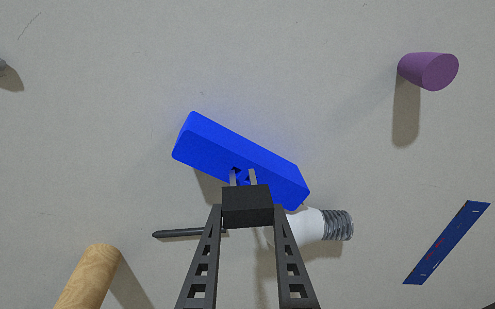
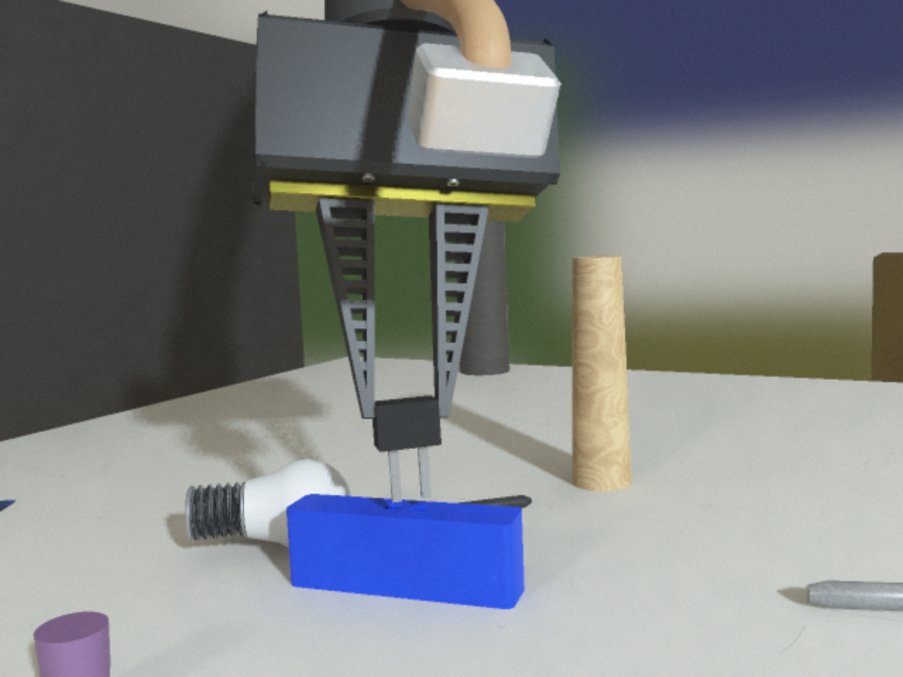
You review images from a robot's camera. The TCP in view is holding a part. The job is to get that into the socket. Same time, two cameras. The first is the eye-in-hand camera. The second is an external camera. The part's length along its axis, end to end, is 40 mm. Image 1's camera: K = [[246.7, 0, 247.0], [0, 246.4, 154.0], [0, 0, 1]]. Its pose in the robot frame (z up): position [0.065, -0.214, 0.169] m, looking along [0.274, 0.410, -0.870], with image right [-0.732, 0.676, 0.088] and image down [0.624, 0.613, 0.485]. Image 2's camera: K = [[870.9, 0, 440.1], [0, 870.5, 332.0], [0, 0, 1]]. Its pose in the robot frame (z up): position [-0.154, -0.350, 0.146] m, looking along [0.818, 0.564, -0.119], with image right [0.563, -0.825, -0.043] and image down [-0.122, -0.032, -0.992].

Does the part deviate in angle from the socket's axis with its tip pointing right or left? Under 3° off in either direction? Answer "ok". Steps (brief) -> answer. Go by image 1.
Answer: Tip at (241, 171)
30 mm back along its center line: (246, 204)
If it were straight, that would be at (245, 203)
The difference has a component of 0.8 px right
At about 1.92 px/mm, that's 0.8 / 1.92 = 0.4 mm
Its back end leans asin(0.4 / 30) = 1° that way, so its tip points left
Answer: ok
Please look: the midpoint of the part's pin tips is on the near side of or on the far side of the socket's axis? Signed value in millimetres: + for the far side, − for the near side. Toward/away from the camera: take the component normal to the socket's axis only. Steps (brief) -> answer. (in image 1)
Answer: Image 1: tip at (241, 171), socket at (243, 176)
Image 2: tip at (411, 498), socket at (405, 507)
Let g be the gap along the axis, d the offset away from image 1's camera, and s the offset to the right in image 1
s ≈ -0.8 mm
In image 1 it looks -2.8 mm out along the axis: 0.56 g + 0.83 d = -2.8
In image 2 it looks 3.3 mm out along the axis: 0.95 g + 0.3 d - 0.08 s = 3.3
Solving: g = 5.7 mm, d = -7.2 mm
Answer: -7.2
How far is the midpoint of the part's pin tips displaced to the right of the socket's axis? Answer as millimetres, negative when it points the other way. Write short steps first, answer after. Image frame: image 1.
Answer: Tip at (241, 171), socket at (243, 176)
Gap along the axis ≈ 5.7 mm
Pushed straight in, it lands at (240, 166)
Its miss has a component of 1.2 px left
Scale that way ≈ 1.53 px/mm
Offset = 1.2 / 1.53 = 0.8 mm
Answer: -0.8
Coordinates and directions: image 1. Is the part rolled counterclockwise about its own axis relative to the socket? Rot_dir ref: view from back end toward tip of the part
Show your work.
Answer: Across its tip, its midline runs from (229, 172) to (253, 170)
Matched to the socket, that would run from (230, 166) to (251, 176)
So it's rolled about 32° counterclockwise
Answer: yes
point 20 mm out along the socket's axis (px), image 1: (245, 194)
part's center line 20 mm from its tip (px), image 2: (407, 449)
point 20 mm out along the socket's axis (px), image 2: (402, 460)
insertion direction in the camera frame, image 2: [0.04, 0.99, 0.12]
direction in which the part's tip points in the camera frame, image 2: [0.07, 0.99, 0.09]
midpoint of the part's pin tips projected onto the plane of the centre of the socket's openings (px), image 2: (412, 512)
